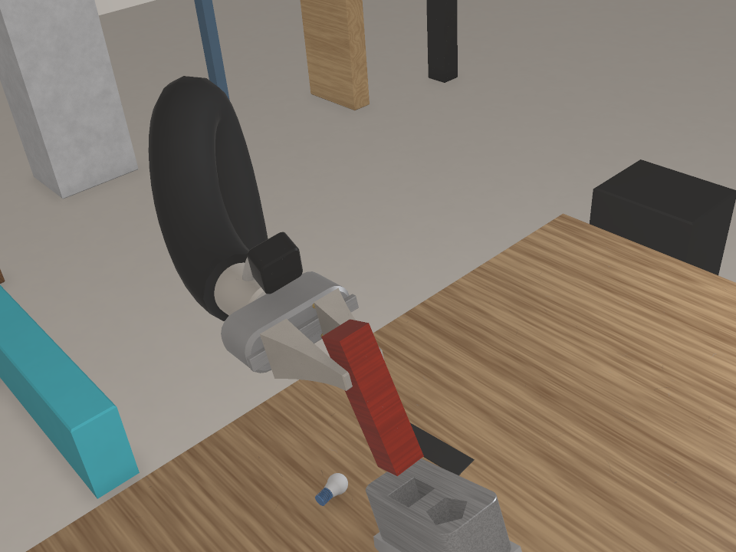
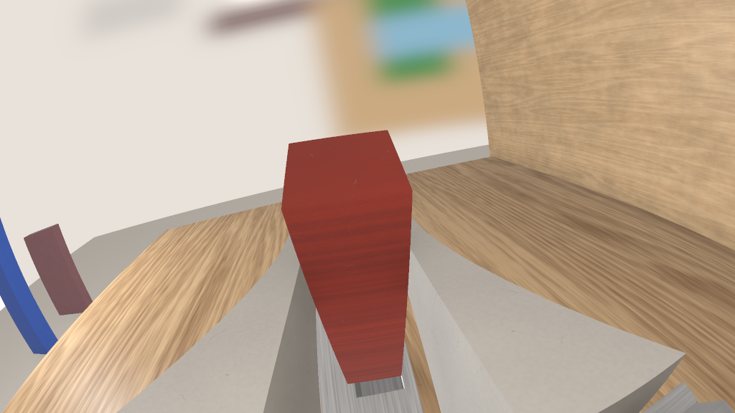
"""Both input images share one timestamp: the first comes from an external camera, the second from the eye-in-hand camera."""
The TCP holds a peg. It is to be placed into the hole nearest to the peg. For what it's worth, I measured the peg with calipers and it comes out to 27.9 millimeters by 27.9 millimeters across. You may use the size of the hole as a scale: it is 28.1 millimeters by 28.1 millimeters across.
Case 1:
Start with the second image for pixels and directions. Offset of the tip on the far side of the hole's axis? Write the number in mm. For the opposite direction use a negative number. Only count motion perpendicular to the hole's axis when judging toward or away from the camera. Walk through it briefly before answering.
The second image: tip at (370, 356), hole at (376, 372)
The first image: tip at (400, 461), hole at (411, 491)
Let g be the gap along the axis, d the offset away from the second image's camera, and s the offset to the right in the second image
s ≈ -0.1 mm
In the second image it looks 9.2 mm out along the axis: 0.37 g + 0.93 d = 9.2
In the first image it looks 24.5 mm out along the axis: 0.84 g - 0.44 d - 0.32 s = 24.5
Solving: g = 28.4 mm, d = -1.4 mm
=> -1.4

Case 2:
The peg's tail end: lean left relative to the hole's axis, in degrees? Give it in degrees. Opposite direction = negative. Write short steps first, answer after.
Tip at (370, 356)
50 mm back along its center line: (363, 311)
If it were straight, that would be at (354, 308)
The difference has a component of 7.1 px right
At about 2.47 px/mm, that's 7.1 / 2.47 = 2.9 mm
Its tail end leans asin(2.9 / 50) = 3° that way, so its tip points left
=> -3

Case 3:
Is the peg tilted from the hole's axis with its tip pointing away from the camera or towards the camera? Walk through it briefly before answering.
Tip at (370, 356)
50 mm back along its center line: (363, 311)
If it were straight, that would be at (354, 308)
The difference has a component of 5.7 px towards the camera
At about 2.04 px/mm, that's 5.7 / 2.04 = 2.8 mm
Its tail end leans asin(2.8 / 50) = 3° that way, so its tip points away from the camera
=> away

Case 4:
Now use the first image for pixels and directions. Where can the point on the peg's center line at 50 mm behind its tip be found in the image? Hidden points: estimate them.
(378, 408)

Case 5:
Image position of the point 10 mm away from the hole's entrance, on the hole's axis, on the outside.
(407, 481)

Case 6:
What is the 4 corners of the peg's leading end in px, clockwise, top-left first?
(377, 466), (403, 447), (423, 456), (397, 476)

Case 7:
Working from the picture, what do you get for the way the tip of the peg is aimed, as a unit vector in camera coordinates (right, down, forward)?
[0.36, 0.89, 0.28]

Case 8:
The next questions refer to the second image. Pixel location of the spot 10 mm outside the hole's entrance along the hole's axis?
(374, 366)

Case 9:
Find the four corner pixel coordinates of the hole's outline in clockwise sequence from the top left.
(350, 356), (394, 347), (403, 388), (356, 397)

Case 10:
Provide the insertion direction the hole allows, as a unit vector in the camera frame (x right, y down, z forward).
[0.14, 0.76, 0.63]

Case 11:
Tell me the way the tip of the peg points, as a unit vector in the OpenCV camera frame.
[0.07, 0.75, 0.66]

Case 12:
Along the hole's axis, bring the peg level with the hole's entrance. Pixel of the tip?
(376, 374)

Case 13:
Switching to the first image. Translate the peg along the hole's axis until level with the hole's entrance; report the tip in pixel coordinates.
(410, 491)
